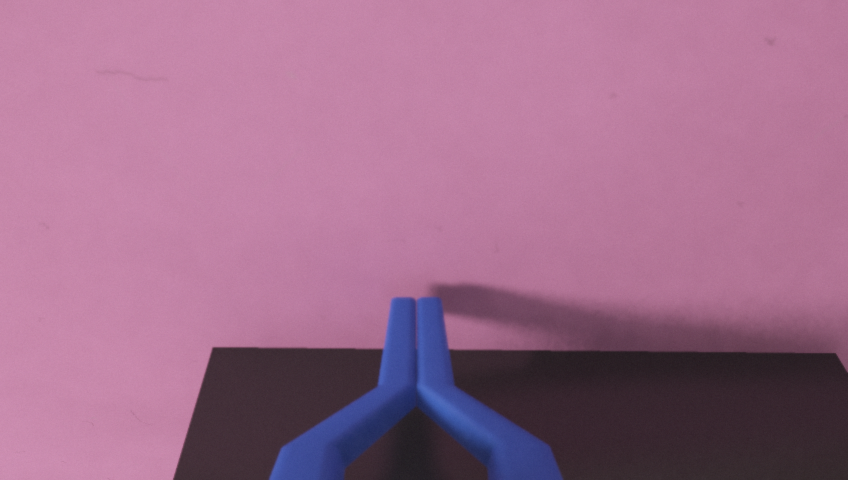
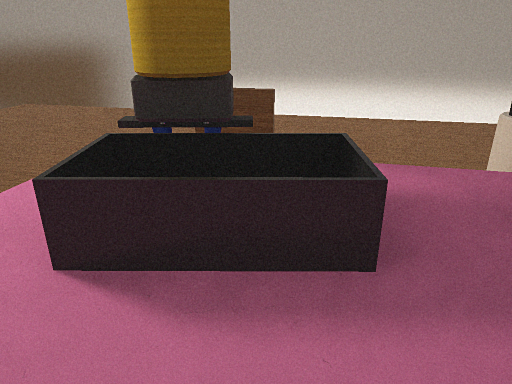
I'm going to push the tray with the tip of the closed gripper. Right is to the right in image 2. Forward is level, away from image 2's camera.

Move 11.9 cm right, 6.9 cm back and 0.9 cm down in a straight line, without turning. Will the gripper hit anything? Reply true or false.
true
